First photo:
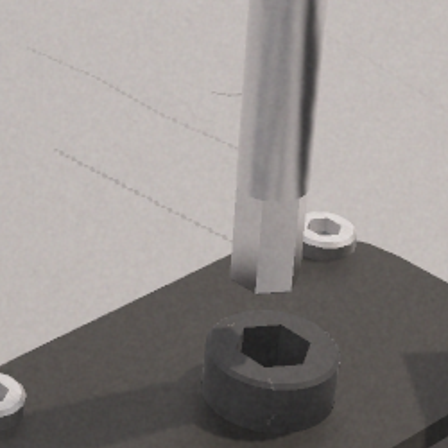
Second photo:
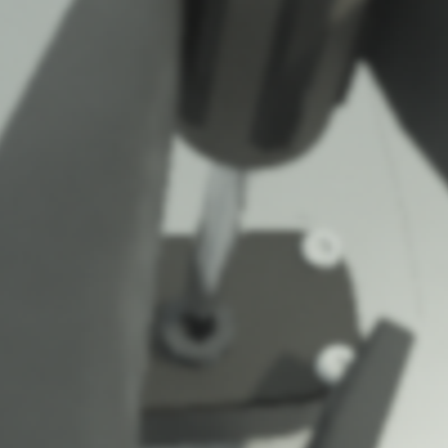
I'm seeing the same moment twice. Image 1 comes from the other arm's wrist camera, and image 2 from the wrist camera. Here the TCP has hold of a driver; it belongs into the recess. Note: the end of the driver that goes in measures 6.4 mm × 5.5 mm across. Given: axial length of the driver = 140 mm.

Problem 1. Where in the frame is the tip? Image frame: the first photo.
(264, 279)
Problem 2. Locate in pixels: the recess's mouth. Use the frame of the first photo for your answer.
(273, 345)
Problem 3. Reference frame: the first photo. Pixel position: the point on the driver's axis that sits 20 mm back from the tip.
(281, 81)
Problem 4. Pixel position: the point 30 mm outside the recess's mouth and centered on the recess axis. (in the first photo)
(312, 55)
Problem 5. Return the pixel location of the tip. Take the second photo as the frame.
(201, 300)
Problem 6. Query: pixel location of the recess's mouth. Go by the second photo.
(198, 324)
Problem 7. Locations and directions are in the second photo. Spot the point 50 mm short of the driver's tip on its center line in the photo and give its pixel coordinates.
(234, 153)
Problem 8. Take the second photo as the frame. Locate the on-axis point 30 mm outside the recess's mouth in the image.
(218, 257)
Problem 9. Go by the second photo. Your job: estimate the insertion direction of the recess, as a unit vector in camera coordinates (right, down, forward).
[-0.01, 0.56, 0.83]
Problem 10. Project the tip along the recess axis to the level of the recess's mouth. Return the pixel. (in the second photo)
(197, 313)
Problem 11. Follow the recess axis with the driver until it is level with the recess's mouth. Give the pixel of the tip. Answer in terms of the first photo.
(257, 335)
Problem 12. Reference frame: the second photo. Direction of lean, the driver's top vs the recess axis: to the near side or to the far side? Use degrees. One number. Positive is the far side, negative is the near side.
2
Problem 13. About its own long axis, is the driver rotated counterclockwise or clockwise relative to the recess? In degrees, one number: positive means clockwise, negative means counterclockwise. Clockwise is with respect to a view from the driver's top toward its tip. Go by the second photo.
3
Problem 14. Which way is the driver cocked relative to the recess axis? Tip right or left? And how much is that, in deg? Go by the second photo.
Right, 1°
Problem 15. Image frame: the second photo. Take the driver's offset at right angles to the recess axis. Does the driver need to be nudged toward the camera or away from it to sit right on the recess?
Toward it
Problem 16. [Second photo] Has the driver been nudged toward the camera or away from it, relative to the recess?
Away from it
